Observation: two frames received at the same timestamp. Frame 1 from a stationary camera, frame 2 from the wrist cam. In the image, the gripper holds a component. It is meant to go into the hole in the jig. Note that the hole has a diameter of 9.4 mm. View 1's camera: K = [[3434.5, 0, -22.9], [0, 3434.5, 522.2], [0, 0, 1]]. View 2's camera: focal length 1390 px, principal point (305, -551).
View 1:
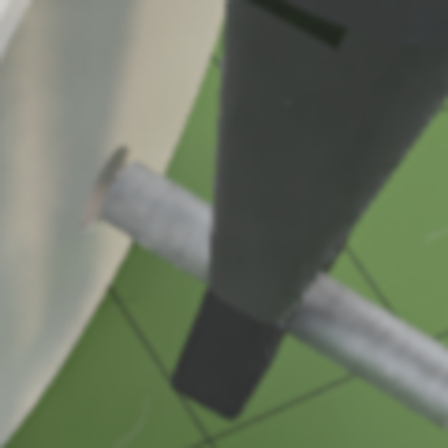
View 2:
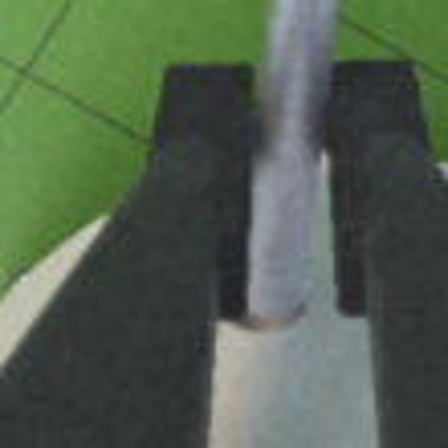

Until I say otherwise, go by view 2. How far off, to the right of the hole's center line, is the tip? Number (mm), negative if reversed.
0.7
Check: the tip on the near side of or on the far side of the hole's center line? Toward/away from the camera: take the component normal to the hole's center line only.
near side
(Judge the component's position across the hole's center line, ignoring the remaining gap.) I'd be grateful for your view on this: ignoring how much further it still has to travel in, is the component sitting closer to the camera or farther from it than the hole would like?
closer
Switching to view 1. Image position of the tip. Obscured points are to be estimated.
(120, 190)
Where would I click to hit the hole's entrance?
(104, 190)
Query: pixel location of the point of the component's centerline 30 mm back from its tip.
(364, 339)
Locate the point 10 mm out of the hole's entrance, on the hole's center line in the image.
(190, 230)
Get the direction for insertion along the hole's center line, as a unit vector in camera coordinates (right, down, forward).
[-0.87, -0.43, 0.23]
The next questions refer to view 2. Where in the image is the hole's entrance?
(263, 295)
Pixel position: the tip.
(270, 293)
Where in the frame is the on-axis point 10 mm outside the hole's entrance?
(262, 207)
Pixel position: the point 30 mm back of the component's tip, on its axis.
(302, 20)
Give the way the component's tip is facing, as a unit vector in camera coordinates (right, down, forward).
[-0.11, 0.99, 0.12]
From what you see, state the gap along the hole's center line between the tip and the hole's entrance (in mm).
2.0 mm
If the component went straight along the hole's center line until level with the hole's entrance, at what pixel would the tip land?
(270, 311)
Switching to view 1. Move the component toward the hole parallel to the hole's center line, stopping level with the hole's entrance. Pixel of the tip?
(102, 182)
